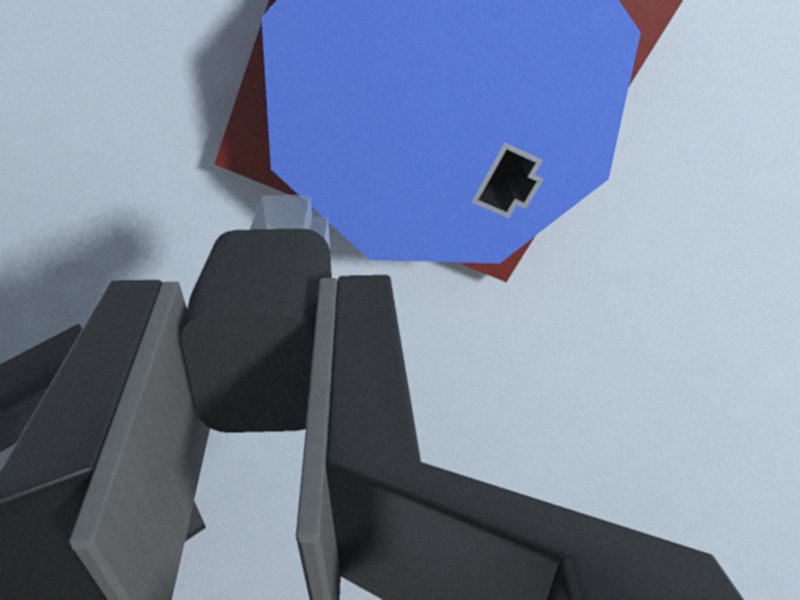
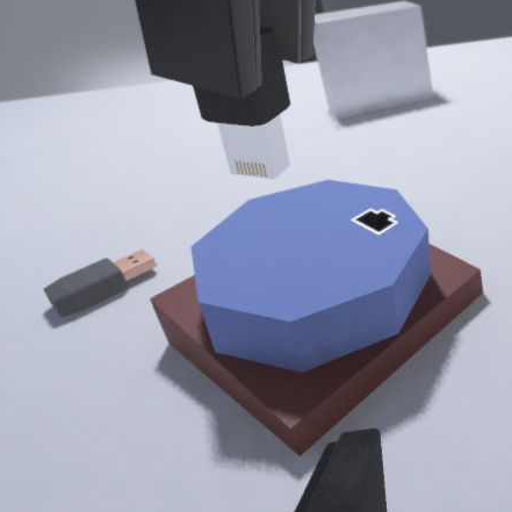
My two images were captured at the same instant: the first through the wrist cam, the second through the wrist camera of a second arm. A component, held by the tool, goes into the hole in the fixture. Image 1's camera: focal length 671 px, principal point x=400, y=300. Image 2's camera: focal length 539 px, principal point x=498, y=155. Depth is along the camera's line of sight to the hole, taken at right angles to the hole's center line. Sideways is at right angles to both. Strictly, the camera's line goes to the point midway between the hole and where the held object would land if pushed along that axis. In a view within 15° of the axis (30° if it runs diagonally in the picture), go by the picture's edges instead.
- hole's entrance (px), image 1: x=506, y=181
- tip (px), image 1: x=290, y=232
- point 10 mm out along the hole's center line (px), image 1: x=515, y=201
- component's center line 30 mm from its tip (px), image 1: x=258, y=358
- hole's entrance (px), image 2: x=374, y=221
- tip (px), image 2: x=261, y=170
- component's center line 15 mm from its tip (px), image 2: x=247, y=112
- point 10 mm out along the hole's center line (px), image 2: x=371, y=195
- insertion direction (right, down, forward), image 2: [-0.01, 0.88, 0.47]
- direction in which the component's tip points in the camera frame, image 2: [-0.01, 0.88, 0.47]
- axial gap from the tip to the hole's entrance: 39.5 mm
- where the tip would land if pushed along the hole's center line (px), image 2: x=289, y=295
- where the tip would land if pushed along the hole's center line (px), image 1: x=313, y=142
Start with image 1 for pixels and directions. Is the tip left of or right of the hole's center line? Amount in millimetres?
left, 36.7 mm
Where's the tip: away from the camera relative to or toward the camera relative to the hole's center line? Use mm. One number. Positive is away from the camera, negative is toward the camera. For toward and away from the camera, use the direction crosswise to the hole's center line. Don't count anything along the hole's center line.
-12.9
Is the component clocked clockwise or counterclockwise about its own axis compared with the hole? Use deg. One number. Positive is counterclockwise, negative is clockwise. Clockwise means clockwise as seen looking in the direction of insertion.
+25
